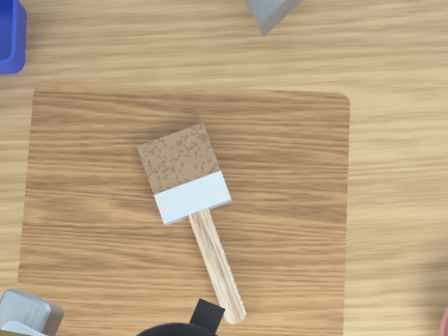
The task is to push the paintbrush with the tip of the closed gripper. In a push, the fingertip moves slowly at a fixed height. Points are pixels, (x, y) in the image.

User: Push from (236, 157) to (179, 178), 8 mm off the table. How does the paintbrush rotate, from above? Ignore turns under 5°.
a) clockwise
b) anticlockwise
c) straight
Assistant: b

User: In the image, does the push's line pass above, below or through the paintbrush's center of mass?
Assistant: Above it

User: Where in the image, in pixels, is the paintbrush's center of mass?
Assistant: (195, 205)
